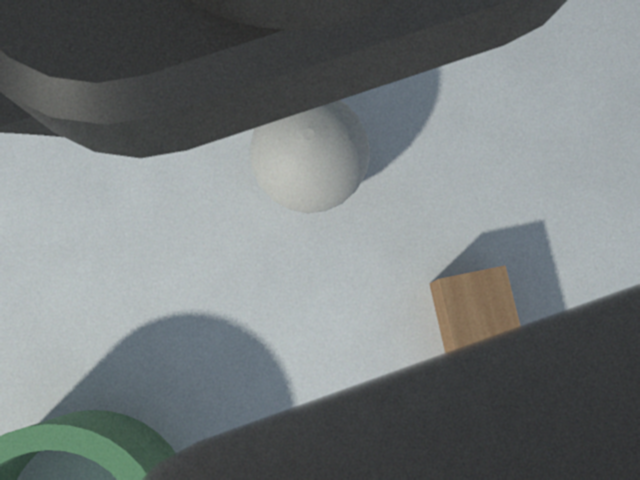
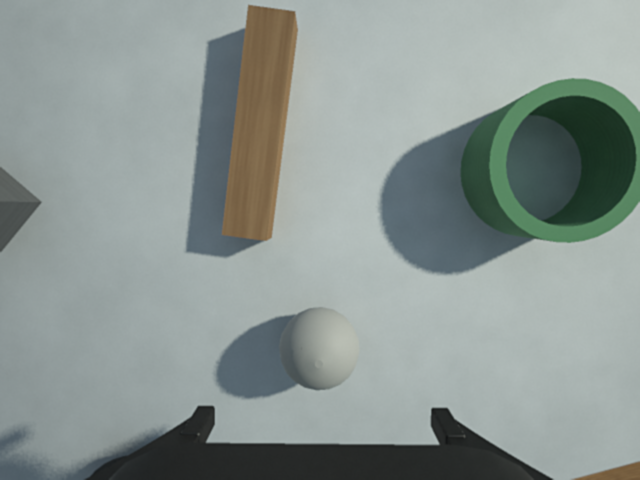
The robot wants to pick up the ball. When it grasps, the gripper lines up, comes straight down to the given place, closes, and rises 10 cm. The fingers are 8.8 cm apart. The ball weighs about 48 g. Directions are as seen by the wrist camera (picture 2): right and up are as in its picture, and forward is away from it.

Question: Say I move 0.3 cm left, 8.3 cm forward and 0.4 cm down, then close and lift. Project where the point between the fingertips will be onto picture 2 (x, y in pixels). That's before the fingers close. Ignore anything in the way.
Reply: (316, 360)

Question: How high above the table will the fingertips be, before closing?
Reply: 4.5 cm

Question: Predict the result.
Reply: It slips out of the fingers as they lift.

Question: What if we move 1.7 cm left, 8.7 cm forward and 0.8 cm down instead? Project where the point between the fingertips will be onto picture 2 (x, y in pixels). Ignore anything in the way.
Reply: (295, 365)

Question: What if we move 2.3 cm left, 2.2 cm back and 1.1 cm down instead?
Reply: (258, 474)

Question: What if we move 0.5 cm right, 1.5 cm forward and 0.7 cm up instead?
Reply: (334, 385)

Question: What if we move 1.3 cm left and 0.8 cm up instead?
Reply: (290, 396)

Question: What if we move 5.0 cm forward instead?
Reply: (321, 373)

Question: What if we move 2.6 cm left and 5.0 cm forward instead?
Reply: (274, 373)
